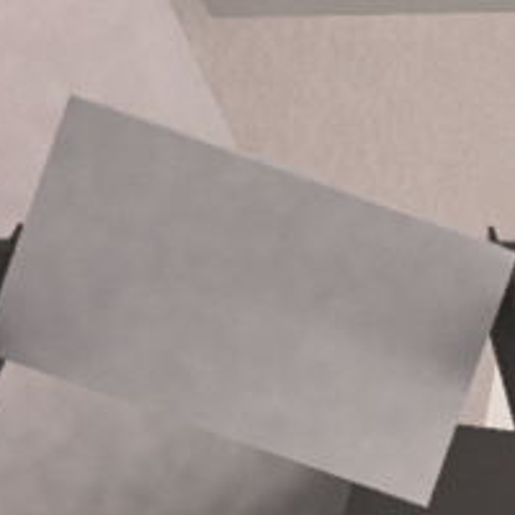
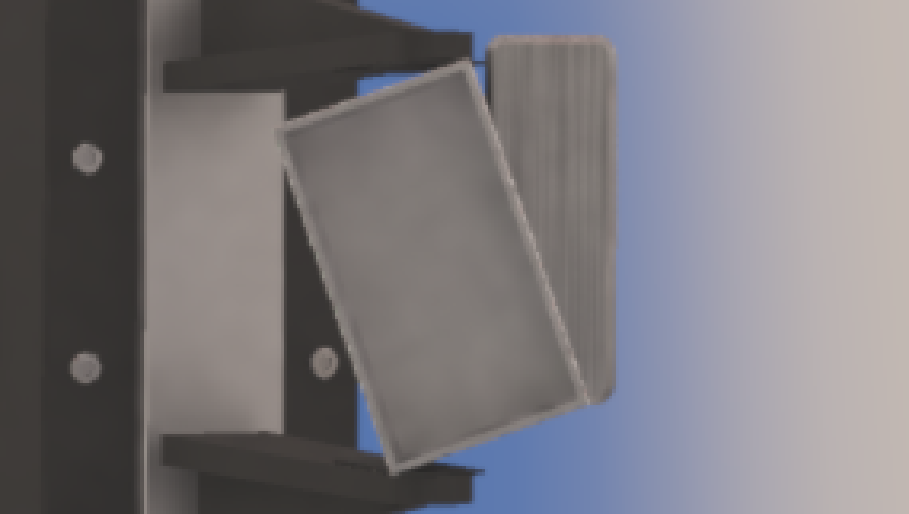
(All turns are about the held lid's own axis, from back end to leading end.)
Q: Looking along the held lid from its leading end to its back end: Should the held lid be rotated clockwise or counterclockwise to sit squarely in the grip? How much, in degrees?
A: 19 degrees clockwise
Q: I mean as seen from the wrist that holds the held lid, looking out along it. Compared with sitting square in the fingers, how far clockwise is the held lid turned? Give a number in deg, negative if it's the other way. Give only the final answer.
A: 19
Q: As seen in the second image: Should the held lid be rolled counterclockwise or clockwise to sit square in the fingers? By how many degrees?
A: 19 degrees clockwise
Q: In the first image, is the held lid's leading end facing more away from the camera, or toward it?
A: Away
